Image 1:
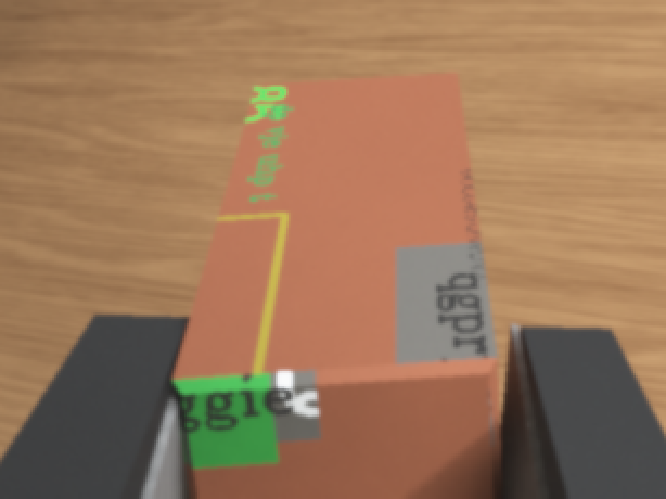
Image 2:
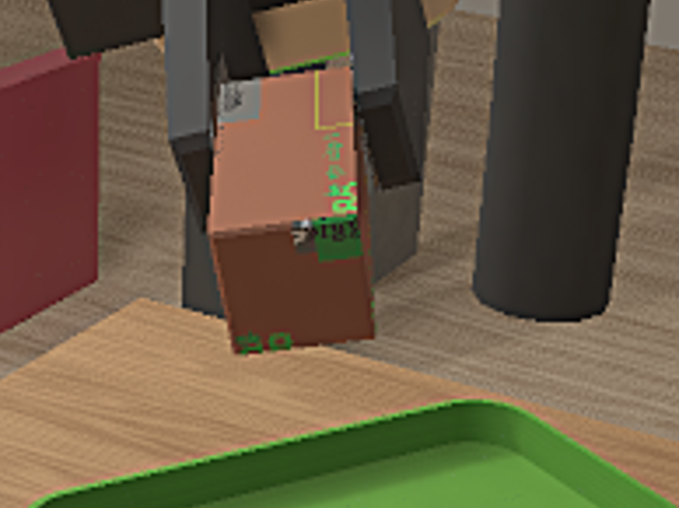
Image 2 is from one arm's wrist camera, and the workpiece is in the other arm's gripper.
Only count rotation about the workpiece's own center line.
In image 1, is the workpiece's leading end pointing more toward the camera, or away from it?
away

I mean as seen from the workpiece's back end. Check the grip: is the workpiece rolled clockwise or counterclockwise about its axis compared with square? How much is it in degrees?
counterclockwise, 6°

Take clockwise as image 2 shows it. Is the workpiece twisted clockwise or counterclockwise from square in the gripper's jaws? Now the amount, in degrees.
clockwise, 6°

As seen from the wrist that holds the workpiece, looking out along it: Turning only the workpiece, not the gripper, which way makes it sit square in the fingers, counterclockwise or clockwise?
clockwise
